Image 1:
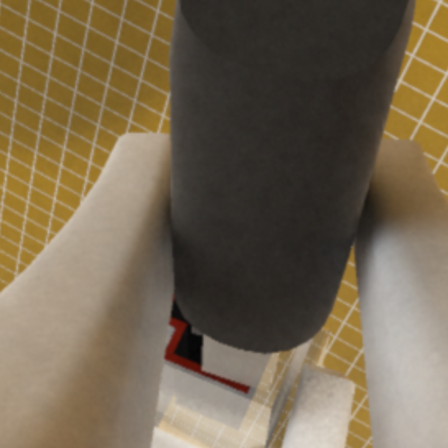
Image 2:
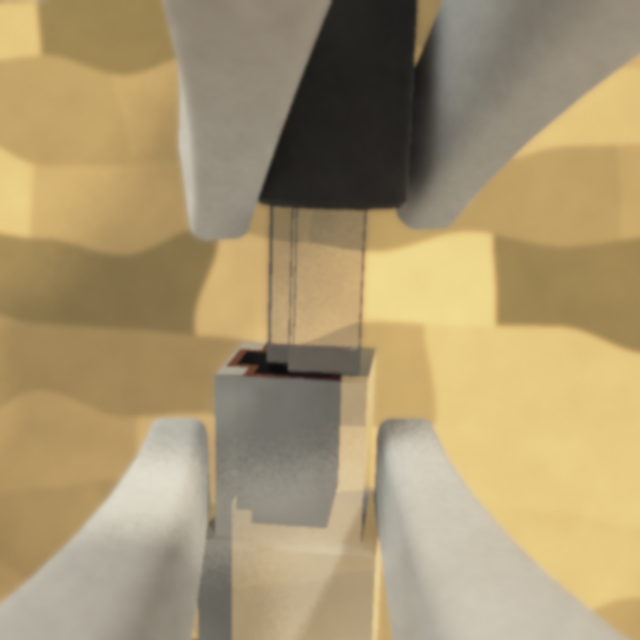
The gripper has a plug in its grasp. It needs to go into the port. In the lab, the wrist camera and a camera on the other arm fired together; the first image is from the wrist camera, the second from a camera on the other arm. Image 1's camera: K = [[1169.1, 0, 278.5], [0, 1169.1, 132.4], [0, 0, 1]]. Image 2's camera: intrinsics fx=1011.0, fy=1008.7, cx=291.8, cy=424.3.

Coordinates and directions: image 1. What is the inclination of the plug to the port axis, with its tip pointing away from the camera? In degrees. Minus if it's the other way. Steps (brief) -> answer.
Tip at (254, 328)
30 mm back along its center line: (275, 171)
If it were straight, that would be at (269, 178)
The difference has a component of 7.9 px farther from the camera
At about 11.65 px/mm, that's 7.9 / 11.65 = 0.7 mm
Its tail end leans asin(0.7 / 30) = 1° that way, so its tip points closer to the camera
Answer: -1

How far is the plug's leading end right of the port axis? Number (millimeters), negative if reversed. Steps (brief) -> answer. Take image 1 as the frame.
Tip at (254, 328), port at (233, 312)
Gap along the axis ≈ 0.3 mm
Pushed straight in, it lands at (254, 329)
Its miss has a component of 22.1 px right
Scale that way ≈ 10.27 px/mm
Offset = 22.1 / 10.27 = 2.2 mm
Answer: 2.2

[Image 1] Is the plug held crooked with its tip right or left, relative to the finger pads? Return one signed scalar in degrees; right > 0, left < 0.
-3

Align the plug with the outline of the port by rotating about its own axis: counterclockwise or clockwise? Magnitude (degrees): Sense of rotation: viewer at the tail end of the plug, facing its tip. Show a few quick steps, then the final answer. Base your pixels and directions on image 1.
Across its tip, its midline runs from (211, 314) to (297, 342)
Matched to the port, that would run from (212, 311) to (296, 345)
So it's rolled about 5° counterclockwise
Answer: clockwise, 5°

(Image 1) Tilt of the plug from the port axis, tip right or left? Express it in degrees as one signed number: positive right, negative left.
-1

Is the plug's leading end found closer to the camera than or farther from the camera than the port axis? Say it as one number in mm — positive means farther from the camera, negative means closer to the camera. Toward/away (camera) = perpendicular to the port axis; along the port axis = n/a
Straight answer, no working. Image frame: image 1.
-1.5
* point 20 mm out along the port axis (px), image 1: (239, 220)
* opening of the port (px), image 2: (300, 360)
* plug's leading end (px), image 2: (325, 360)
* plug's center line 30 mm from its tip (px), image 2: (336, 31)
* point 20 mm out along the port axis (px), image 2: (304, 150)
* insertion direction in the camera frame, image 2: [-0.02, 0.95, 0.30]
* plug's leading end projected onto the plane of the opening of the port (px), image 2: (325, 363)

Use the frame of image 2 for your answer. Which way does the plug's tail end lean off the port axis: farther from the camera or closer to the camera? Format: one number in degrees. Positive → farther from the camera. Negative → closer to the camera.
1
